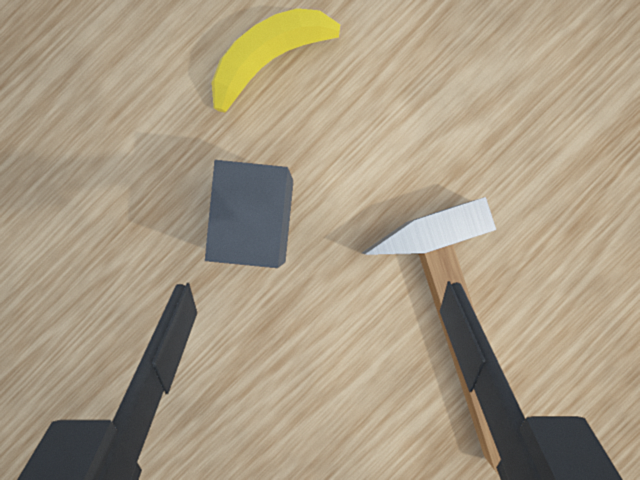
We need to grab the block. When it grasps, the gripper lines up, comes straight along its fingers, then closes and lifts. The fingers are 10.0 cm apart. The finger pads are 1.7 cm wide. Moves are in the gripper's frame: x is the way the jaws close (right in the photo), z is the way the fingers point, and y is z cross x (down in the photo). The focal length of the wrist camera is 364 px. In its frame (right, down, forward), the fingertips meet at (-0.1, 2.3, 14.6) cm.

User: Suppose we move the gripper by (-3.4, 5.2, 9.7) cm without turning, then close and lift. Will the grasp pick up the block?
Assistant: Yes

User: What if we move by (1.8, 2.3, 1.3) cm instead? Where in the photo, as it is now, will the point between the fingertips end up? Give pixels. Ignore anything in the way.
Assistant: (357, 312)

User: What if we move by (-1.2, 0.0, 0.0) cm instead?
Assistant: (289, 297)

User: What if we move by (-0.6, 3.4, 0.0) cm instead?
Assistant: (305, 351)

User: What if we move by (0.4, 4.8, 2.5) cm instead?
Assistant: (326, 329)

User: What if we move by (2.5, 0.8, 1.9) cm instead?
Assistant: (372, 279)

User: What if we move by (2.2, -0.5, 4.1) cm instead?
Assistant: (362, 230)

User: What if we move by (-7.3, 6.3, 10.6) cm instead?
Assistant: (219, 258)
